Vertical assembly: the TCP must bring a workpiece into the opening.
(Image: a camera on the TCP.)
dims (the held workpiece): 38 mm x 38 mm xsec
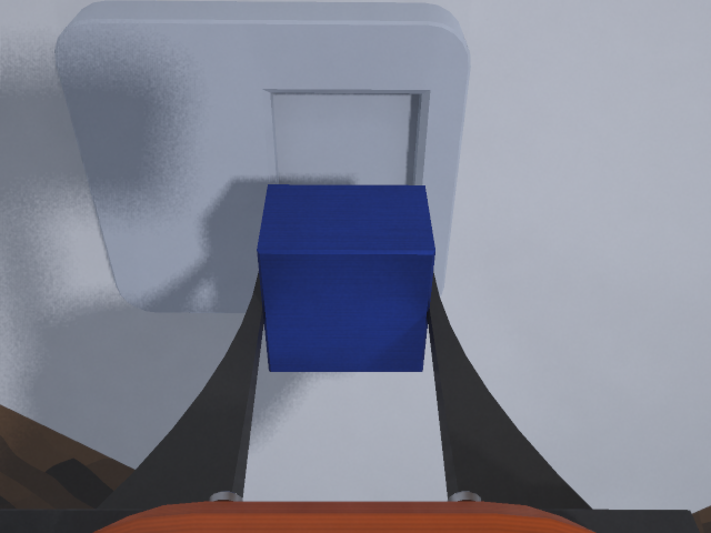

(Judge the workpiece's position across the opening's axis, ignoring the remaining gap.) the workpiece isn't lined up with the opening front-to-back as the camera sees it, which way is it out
back, away from the camera
